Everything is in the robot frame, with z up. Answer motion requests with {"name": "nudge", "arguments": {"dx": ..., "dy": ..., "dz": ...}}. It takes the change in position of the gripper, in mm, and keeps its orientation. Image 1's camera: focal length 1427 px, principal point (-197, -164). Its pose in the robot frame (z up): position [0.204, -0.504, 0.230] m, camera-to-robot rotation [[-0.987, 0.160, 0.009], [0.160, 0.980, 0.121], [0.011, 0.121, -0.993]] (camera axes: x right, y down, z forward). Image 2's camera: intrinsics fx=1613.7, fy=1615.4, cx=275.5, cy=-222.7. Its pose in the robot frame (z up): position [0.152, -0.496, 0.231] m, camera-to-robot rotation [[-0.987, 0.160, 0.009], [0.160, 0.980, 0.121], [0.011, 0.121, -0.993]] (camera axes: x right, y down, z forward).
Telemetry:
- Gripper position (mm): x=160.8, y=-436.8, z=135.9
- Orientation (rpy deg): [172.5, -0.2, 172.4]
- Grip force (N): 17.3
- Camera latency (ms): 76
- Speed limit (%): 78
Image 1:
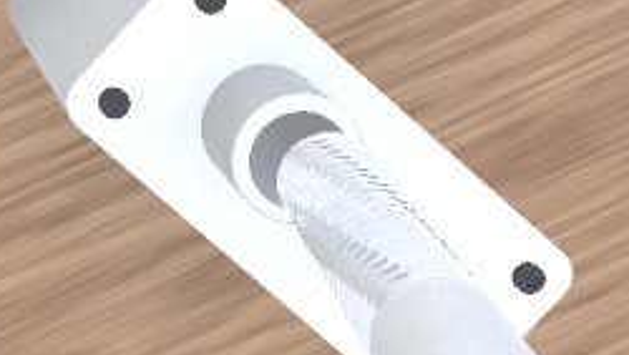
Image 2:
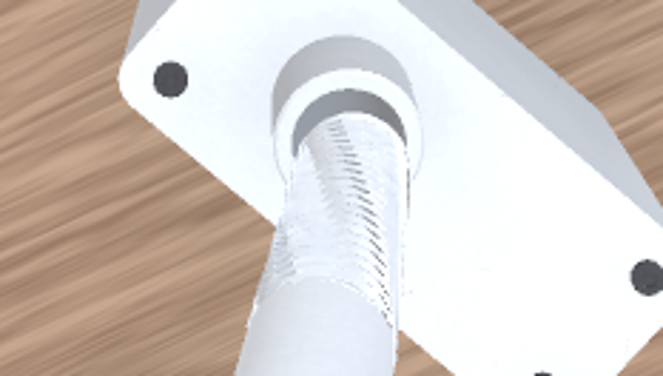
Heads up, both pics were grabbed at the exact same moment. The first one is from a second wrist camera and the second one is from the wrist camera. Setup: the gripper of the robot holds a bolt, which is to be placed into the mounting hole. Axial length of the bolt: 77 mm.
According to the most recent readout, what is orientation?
[172.5, -0.2, 172.4]
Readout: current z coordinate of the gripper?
135.9
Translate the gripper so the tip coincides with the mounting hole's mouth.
{"name": "nudge", "arguments": {"dx": 0.2, "dy": 0.9, "dz": -9.0}}
